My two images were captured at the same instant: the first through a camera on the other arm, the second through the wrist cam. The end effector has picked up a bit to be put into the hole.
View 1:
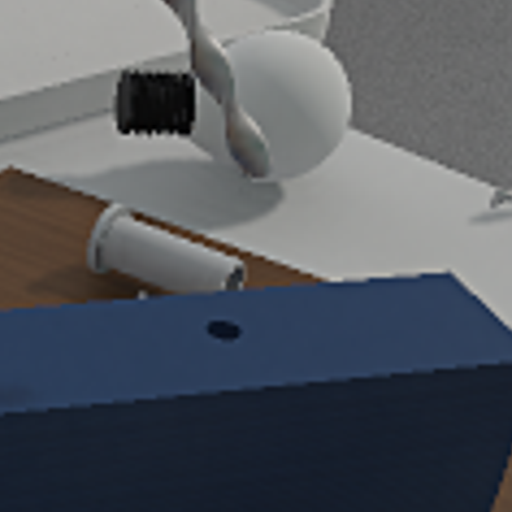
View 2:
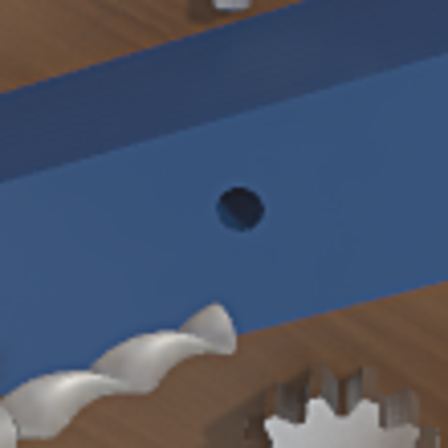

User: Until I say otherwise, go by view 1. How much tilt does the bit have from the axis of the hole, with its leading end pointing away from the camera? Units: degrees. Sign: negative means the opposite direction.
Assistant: -1
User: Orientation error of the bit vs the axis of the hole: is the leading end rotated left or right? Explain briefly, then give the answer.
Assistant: Leading end at (259, 173)
20 mm back along its center line: (207, 56)
If it were straight, that would be at (284, 48)
The difference has a component of 74.7 px left
At about 6.97 px/mm, that's 74.7 / 6.97 = 10.7 mm
Its rear end leans asin(10.7 / 20) = 32° that way, so its leading end points right
So: right
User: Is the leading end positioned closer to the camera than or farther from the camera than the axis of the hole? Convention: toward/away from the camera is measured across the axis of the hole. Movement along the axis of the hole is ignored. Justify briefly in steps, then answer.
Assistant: View 1: leading end at (259, 173), hole at (223, 330)
View 2: leading end at (223, 328), hole at (240, 209)
Let g be the gap along the axis, d the offset away from view 1's camera, and s the offset to the right in view 1
s ≈ 0.7 mm
In view 1 it looks 24.5 mm out along the axis: 0.86 g + 0.51 d = 24.5
In view 2 it looks 12.6 mm out along the axis: 0.41 g - 0.91 d + 0.01 s = 12.6
Solving: g = 29.0 mm, d = -0.8 mm
So: closer
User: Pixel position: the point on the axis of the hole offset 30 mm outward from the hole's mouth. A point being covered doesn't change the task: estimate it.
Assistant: (256, 164)
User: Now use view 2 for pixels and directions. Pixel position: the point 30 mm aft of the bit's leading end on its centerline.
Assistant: (26, 415)
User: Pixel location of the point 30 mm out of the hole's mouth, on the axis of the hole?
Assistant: (217, 323)
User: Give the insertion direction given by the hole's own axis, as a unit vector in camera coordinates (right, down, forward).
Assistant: [0.12, -0.32, 0.94]
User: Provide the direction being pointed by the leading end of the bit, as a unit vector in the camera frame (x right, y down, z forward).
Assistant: [0.62, -0.14, 0.77]
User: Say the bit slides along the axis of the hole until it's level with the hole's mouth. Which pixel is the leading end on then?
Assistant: (244, 216)
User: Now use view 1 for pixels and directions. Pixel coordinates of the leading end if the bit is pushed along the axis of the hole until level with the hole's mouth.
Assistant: (227, 334)
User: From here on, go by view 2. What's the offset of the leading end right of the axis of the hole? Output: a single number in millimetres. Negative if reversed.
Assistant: 0.7
